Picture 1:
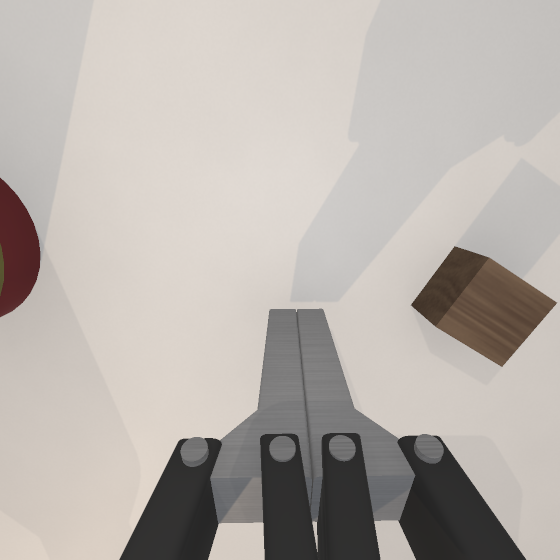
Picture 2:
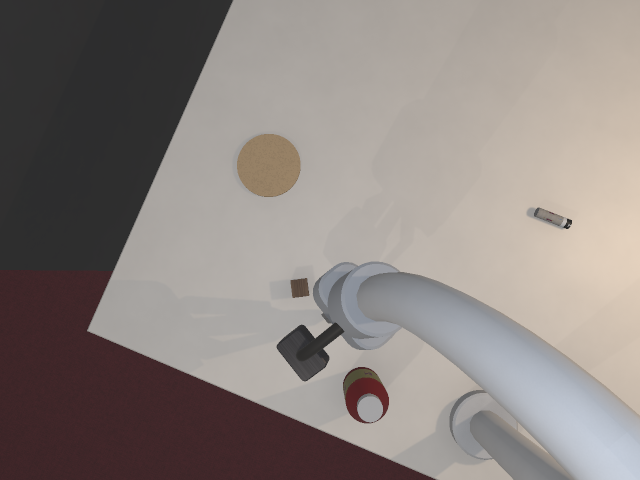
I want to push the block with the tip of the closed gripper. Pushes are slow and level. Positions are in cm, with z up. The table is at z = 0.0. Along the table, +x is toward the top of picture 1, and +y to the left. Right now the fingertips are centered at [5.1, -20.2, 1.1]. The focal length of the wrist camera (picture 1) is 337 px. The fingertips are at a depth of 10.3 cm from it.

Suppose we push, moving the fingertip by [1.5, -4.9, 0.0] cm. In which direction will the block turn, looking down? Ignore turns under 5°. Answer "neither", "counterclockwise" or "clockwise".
clockwise
